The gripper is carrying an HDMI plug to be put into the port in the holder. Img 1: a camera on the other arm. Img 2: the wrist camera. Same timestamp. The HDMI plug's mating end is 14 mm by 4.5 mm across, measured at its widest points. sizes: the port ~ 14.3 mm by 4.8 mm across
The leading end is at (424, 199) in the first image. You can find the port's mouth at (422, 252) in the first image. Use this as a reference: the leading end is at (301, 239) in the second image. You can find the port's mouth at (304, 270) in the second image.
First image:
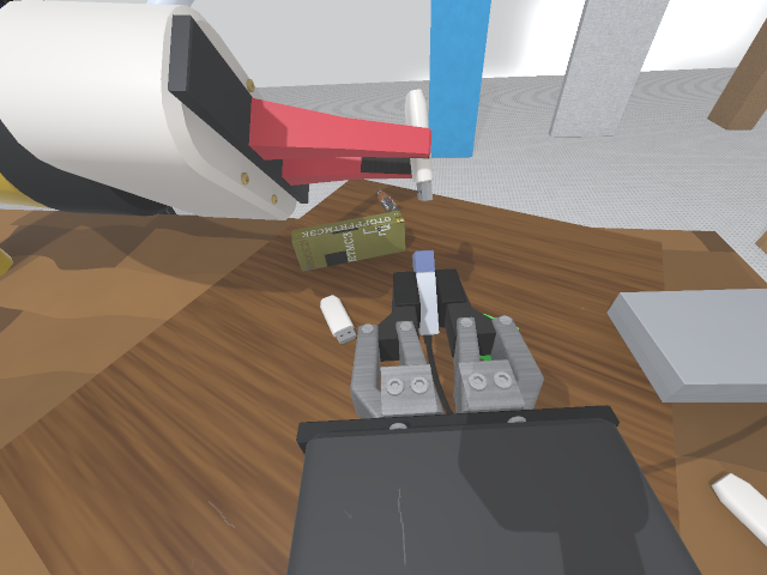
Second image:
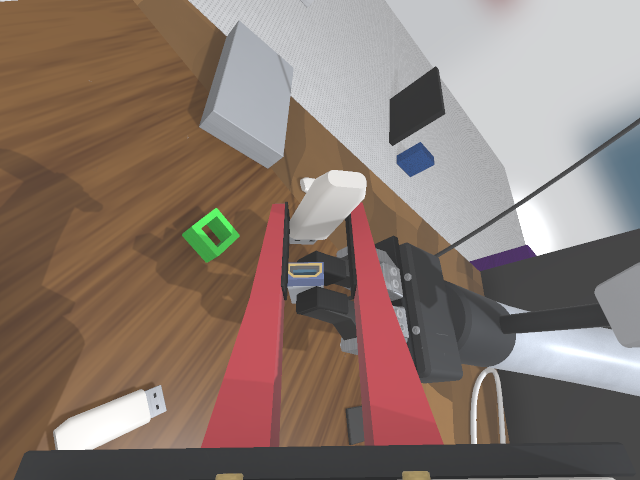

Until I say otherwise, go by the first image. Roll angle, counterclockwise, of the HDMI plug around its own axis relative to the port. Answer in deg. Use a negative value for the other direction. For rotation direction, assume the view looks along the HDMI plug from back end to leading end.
6

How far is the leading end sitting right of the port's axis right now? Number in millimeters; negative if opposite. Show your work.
Leading end at (424, 199), port at (422, 252)
Gap along the axis ≈ 26.2 mm
Pushed straight in, it lands at (428, 251)
Its miss has a component of 6.0 px right
Scale that way ≈ 2.03 px/mm
Offset = 6.0 / 2.03 = 3.0 mm
Answer: 3.0

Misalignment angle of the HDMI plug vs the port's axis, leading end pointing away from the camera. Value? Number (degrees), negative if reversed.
20

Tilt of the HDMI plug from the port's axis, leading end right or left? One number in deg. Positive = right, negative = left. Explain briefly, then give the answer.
Leading end at (424, 199)
30 mm back along its center line: (417, 135)
If it were straight, that would be at (420, 140)
The difference has a component of 2.8 px left
At about 2.08 px/mm, that's 2.8 / 2.08 = 1.3 mm
Its back end leans asin(1.3 / 30) = 2° that way, so its leading end points right
Answer: 2

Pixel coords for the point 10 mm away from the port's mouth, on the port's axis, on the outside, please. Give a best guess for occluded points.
(421, 232)

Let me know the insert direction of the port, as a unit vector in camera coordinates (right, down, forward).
[0.06, 1.00, -0.02]

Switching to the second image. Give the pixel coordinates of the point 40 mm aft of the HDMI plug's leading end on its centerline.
(337, 191)

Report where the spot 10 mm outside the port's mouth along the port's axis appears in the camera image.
(303, 261)

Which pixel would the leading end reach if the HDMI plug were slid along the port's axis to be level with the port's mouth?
(304, 264)

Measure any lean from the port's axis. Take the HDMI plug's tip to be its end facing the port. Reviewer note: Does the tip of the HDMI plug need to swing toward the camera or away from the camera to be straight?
The tip needs to swing 7° toward the camera.
